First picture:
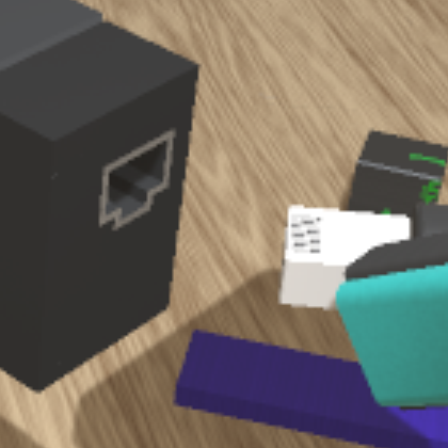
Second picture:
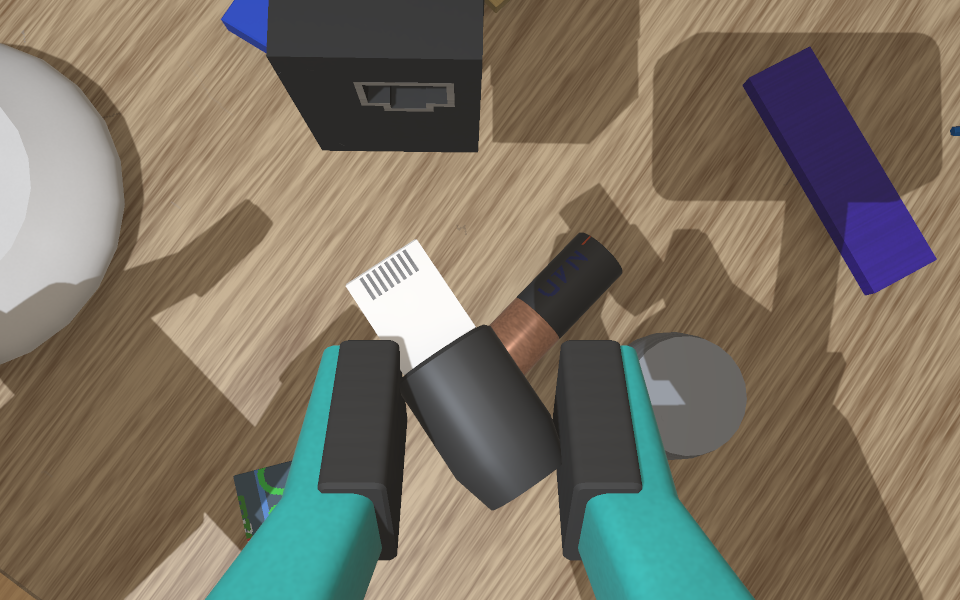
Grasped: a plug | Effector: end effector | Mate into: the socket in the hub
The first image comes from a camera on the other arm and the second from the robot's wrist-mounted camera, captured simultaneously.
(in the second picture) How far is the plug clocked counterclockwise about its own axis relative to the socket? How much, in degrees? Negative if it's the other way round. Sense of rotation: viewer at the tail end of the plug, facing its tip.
1
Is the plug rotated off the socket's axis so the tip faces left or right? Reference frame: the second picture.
left
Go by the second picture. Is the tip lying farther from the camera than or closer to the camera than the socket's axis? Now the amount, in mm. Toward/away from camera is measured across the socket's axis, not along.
closer, 2 mm
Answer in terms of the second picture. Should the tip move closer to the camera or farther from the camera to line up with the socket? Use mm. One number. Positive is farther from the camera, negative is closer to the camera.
2
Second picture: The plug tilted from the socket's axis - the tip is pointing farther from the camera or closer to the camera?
farther
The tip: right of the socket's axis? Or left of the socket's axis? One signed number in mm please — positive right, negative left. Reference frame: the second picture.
-3
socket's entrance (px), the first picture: (136, 177)
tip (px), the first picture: (283, 254)
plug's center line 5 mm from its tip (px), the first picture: (324, 258)
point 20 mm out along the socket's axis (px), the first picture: (255, 240)
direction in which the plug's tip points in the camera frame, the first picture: [-0.98, -0.11, 0.14]
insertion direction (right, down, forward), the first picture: [-0.71, -0.47, 0.52]
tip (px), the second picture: (383, 265)
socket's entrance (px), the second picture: (406, 94)
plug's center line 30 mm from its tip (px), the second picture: (502, 445)
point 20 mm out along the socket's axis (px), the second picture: (403, 228)
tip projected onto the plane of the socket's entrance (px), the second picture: (387, 88)
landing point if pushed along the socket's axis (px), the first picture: (125, 169)
